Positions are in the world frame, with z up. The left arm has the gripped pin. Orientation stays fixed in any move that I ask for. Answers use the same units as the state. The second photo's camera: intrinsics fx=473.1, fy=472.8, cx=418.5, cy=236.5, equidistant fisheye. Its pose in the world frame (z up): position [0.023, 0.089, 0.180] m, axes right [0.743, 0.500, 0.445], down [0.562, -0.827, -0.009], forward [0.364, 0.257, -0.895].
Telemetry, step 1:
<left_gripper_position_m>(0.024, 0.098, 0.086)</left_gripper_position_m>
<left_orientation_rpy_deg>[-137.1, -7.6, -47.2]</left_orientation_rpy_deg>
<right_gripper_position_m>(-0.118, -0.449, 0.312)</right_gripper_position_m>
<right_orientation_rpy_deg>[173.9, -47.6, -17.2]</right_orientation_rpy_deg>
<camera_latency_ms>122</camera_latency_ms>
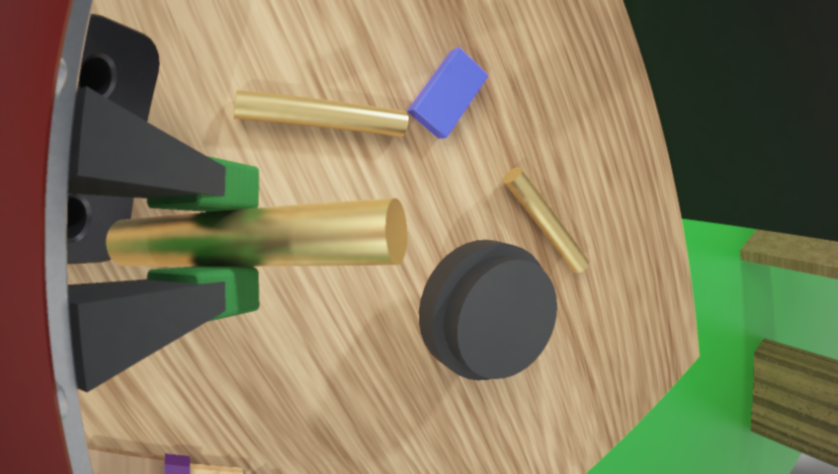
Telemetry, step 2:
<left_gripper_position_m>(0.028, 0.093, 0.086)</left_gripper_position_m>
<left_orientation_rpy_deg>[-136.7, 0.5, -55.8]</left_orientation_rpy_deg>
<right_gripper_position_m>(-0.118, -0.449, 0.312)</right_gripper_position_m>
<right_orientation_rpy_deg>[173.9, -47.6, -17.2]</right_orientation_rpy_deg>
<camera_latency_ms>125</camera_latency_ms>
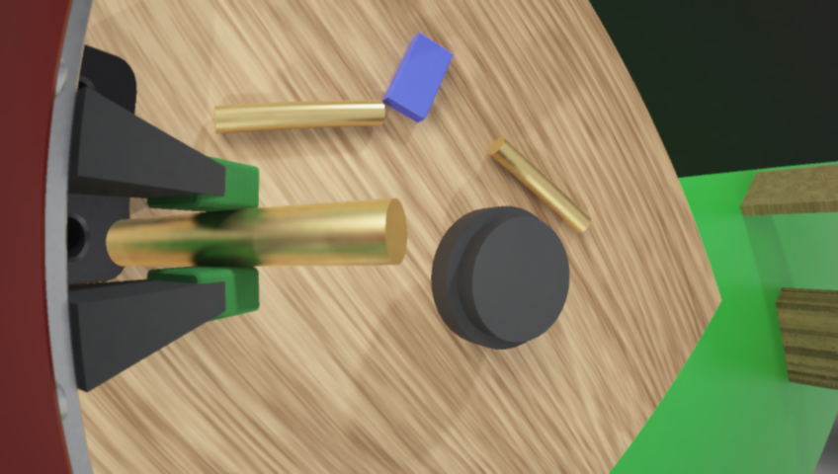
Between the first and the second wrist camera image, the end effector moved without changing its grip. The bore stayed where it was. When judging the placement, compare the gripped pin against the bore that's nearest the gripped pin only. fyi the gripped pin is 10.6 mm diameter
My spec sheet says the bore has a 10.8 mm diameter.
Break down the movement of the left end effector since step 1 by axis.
(0.004, -0.005, 0.000)

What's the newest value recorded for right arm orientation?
[173.9, -47.6, -17.2]

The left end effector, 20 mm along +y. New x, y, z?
(0.028, 0.113, 0.086)
